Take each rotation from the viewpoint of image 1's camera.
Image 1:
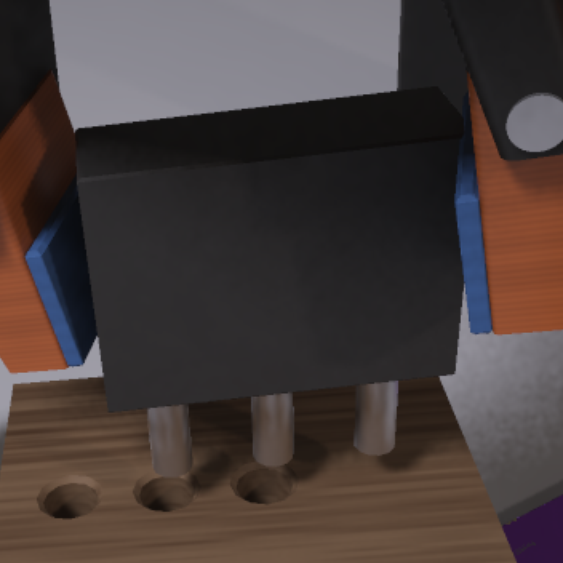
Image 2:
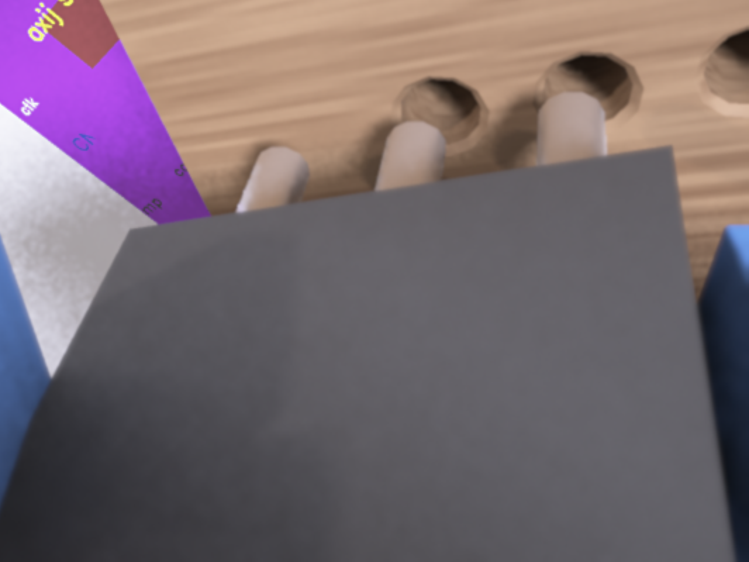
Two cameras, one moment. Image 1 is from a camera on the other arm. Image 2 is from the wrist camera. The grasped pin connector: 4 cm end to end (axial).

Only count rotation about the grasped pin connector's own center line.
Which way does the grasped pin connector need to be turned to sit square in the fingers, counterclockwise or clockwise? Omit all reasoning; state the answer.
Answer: Clockwise
